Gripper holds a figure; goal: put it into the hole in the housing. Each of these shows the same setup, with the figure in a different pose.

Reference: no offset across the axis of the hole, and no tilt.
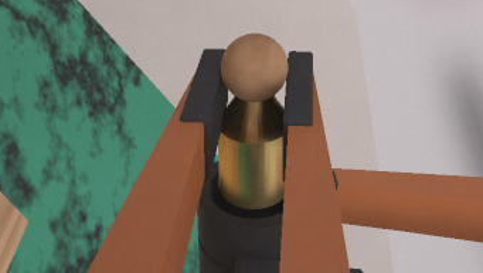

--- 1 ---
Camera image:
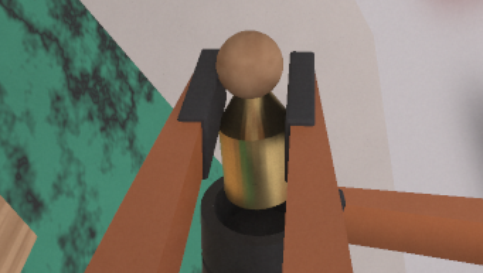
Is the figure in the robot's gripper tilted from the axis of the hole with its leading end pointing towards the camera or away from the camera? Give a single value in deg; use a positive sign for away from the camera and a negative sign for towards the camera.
-2
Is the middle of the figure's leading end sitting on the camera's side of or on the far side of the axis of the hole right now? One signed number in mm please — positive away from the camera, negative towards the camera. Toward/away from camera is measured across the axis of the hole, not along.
1.9
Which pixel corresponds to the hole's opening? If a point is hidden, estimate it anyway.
(259, 203)
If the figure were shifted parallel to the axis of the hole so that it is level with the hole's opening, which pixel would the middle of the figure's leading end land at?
(260, 197)

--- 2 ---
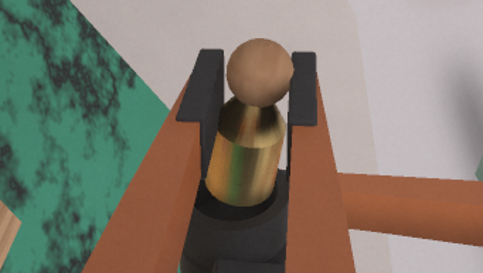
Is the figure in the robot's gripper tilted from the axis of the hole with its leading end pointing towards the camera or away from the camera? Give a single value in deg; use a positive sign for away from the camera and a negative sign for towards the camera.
6
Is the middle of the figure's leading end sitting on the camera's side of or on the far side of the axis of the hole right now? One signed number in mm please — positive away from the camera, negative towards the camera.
-1.1
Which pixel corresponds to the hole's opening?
(233, 189)
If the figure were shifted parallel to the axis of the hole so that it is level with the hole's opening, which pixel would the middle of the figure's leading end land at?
(239, 192)

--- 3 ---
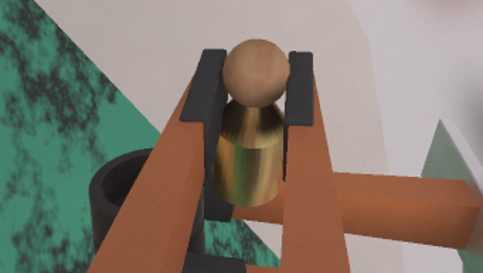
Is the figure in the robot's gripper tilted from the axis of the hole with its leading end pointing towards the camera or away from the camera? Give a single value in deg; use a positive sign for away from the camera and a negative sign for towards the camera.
9
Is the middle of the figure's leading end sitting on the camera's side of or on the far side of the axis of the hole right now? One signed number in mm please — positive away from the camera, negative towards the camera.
-6.8
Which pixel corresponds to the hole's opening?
(146, 179)
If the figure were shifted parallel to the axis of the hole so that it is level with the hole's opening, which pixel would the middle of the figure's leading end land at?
(246, 186)
